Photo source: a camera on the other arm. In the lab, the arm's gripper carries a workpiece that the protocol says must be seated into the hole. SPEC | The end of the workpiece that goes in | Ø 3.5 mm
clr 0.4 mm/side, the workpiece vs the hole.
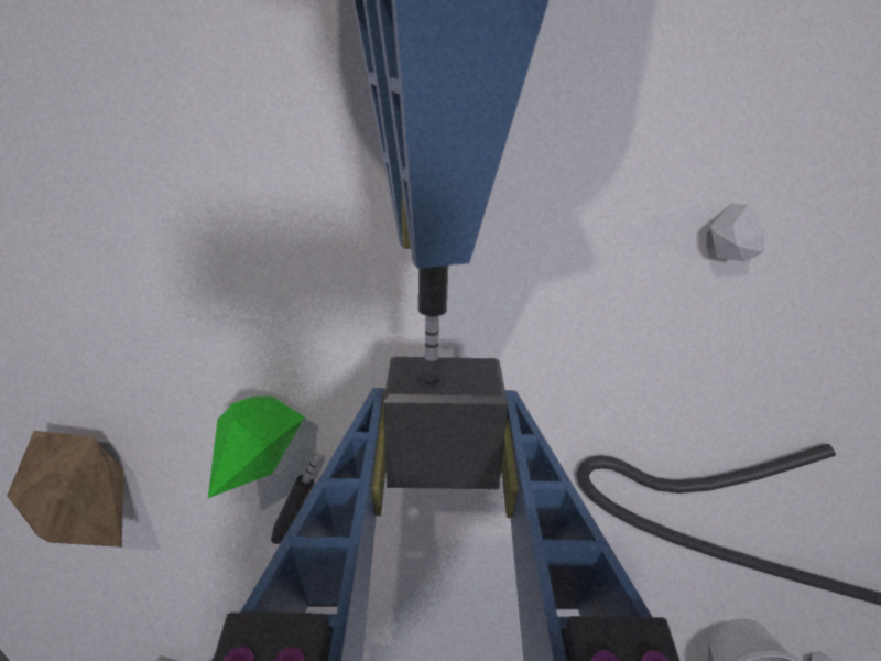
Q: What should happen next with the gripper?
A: It's lined up and straight, so slide it straight in.
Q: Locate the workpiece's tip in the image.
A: [431, 358]
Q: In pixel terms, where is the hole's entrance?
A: [431, 380]
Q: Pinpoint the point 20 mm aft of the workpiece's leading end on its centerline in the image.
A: [433, 287]
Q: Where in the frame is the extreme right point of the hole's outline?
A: [439, 380]
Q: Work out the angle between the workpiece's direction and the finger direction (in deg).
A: 0.0°
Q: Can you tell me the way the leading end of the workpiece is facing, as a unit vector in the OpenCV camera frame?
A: [-0.03, 0.88, 0.47]
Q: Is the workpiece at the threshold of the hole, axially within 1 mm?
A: No
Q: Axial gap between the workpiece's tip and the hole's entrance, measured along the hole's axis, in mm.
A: 6.7 mm
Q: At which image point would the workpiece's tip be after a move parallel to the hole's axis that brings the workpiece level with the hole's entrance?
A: [431, 380]
